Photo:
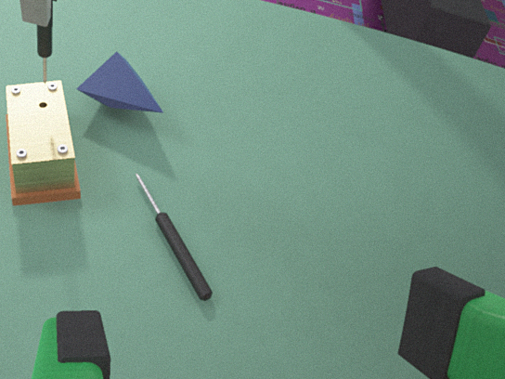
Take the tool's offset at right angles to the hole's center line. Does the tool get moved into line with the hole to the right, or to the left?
left
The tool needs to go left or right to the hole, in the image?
Left
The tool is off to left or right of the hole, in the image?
Right
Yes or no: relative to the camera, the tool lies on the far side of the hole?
No
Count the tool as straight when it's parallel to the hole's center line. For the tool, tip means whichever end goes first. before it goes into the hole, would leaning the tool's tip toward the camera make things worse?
no
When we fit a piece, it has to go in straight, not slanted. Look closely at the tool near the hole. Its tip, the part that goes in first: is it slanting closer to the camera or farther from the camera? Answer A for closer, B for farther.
B
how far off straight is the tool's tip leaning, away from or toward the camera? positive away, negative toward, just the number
+17.5°
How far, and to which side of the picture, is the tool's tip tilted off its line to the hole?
1.5° to the left
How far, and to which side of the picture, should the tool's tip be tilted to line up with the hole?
1.5° to the right
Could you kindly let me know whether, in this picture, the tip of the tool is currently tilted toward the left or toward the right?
The tip is tilted toward the left.
